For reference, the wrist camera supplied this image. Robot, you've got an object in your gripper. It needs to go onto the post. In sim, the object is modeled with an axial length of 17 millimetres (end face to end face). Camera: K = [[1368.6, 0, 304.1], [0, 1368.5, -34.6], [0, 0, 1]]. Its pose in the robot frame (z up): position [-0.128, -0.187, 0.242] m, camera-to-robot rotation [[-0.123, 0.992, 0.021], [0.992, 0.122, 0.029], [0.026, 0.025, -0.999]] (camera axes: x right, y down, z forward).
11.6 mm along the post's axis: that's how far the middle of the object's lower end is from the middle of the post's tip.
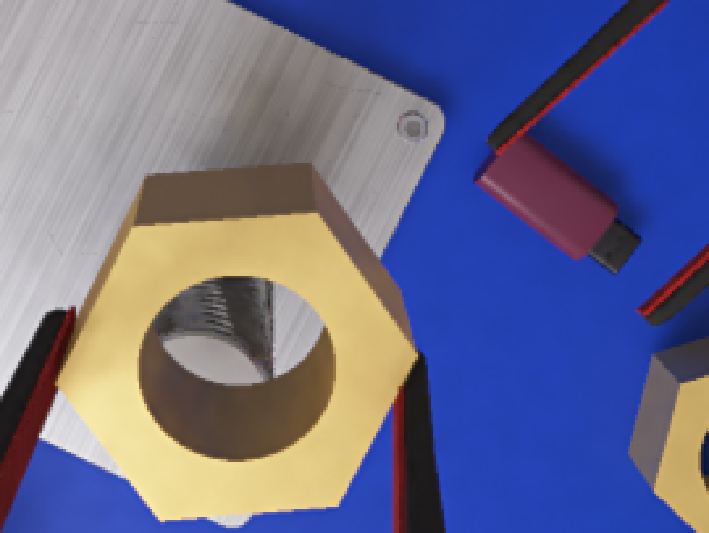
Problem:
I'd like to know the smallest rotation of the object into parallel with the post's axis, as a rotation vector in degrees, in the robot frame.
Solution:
[2, -8, 0]

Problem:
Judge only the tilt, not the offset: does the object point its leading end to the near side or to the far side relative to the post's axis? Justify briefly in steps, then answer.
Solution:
Leading end at (239, 302)
10 mm back along its center line: (238, 339)
If it were straight, that would be at (237, 327)
The difference has a component of 12.6 px to the far side
At about 9.29 px/mm, that's 12.6 / 9.29 = 1.4 mm
Its tail end leans asin(1.4 / 10) = 8° that way, so its leading end points to the near side
Answer: near side

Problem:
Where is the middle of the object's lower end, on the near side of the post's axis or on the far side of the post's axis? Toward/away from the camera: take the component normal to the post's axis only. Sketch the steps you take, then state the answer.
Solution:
Leading end at (239, 302), post at (195, 409)
Gap along the axis ≈ 11.6 mm
Pushed straight on, it lands at (241, 276)
Its miss has a component of 137.1 px to the near side
Scale that way ≈ 8.09 px/mm
Offset = 137.1 / 8.09 = 16.9 mm
Answer: near side

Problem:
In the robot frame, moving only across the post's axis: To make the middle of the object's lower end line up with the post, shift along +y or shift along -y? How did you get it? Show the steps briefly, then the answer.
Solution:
Move right ≈ -3.6 mm, along [0.00, 1.00, 0.00]
Move to the far side ≈ 17.0 mm, along [1.00, 0.00, 0.00]
y: -3.6 × 1.0 + 17.0 × 0.0 = -3.6 mm
Answer: -y

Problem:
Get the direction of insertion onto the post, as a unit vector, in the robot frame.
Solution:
[0.00, 0.00, -1.00]

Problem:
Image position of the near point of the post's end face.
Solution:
(204, 336)

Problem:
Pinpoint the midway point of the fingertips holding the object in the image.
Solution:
(234, 347)

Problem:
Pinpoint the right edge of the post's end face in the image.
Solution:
(267, 417)

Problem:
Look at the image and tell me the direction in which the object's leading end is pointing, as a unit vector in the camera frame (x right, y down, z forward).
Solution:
[-0.03, -0.16, 0.99]

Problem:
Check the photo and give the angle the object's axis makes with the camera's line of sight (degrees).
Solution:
23

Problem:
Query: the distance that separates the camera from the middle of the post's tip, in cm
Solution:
17.7 cm

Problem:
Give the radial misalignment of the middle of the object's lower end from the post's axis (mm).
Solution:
17.3
